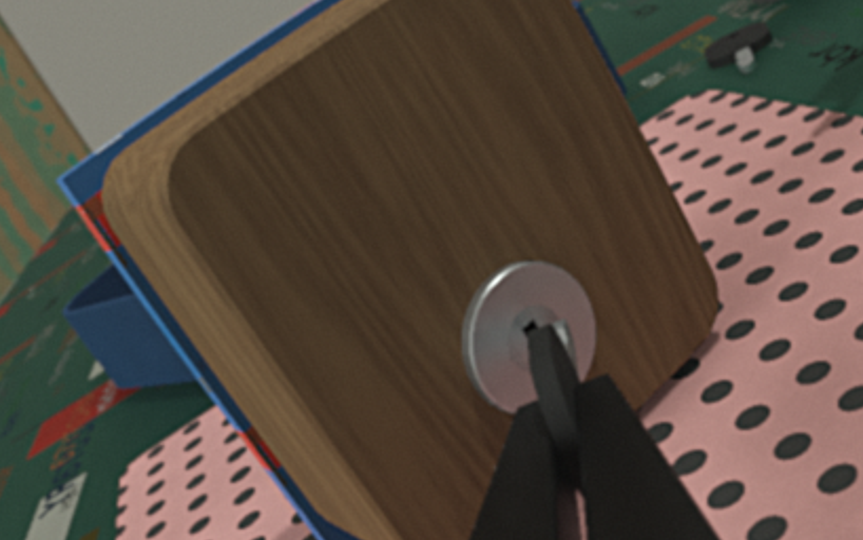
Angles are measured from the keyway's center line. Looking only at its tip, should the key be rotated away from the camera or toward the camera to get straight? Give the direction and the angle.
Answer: Toward the camera, 30°

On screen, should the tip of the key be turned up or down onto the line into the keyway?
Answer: down

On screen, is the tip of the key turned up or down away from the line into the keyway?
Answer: up

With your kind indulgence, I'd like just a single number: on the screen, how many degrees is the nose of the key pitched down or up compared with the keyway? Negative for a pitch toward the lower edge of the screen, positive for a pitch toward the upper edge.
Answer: +24°

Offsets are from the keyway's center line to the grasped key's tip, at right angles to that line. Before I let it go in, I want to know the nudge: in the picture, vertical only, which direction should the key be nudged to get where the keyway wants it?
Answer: Down

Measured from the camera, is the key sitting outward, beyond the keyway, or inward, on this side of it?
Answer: Outward
